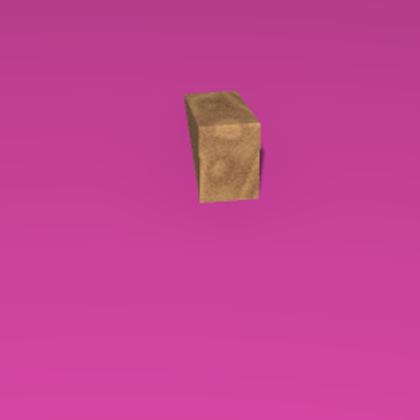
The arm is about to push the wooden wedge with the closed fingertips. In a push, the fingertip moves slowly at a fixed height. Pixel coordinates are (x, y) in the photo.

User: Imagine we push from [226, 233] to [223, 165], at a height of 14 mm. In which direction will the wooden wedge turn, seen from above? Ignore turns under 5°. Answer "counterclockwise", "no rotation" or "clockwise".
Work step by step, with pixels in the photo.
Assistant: In the photo, it goes mostly up.
The center of mass is at [222, 137].
The push's line passes through the center of mass.
Pushing up, through the center of mass, slides it with almost no turn.
Answer: no rotation
